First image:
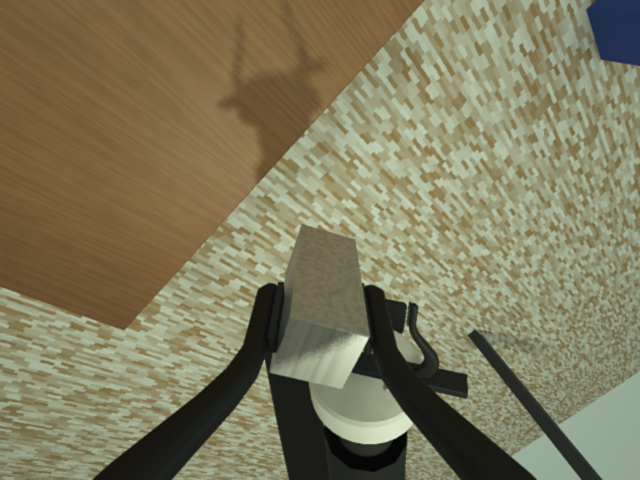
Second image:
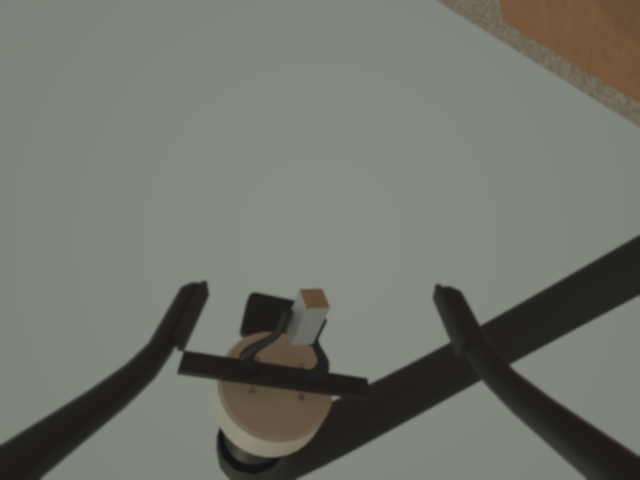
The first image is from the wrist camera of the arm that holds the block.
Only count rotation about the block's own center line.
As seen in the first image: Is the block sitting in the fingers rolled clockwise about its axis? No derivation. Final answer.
Yes
